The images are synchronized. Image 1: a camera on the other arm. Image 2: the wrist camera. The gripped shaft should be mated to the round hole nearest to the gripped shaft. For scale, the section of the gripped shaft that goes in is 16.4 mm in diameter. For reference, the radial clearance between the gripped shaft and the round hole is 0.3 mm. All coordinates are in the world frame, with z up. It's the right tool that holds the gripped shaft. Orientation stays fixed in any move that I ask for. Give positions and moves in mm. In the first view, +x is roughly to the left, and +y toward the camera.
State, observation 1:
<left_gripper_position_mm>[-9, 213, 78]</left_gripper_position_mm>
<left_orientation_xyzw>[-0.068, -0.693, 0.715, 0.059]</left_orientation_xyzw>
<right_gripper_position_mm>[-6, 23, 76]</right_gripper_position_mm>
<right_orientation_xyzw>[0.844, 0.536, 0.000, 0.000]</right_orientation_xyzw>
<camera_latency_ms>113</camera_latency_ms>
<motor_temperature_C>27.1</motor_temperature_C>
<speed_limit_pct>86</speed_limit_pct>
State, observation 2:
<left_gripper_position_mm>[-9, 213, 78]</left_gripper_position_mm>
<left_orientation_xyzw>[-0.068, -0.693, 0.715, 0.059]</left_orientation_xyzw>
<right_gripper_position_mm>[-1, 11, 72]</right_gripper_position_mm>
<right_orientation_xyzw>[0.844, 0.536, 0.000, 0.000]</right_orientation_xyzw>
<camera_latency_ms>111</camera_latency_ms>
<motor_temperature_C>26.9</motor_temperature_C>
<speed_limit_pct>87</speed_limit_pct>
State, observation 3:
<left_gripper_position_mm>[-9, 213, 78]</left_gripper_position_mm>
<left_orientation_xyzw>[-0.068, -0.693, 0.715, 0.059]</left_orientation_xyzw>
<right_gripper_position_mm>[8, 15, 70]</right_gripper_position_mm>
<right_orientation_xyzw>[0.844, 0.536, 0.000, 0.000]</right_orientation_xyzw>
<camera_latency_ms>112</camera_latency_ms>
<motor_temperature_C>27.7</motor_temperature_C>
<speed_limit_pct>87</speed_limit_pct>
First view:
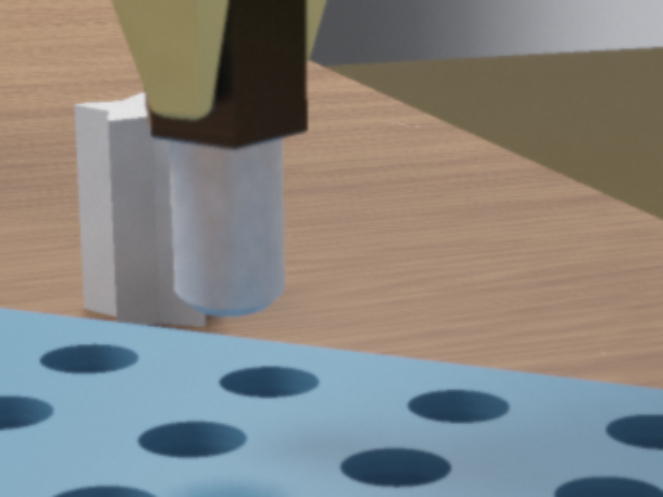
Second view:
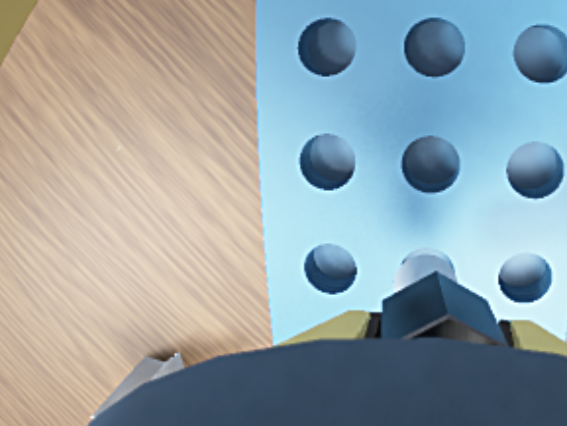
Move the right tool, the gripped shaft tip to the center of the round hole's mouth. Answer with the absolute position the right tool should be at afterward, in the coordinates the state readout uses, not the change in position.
[14, 12, 47]
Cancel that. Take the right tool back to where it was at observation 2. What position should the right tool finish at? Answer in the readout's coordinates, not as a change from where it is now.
[-1, 11, 72]
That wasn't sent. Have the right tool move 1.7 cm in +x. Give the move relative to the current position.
[17, 0, 0]
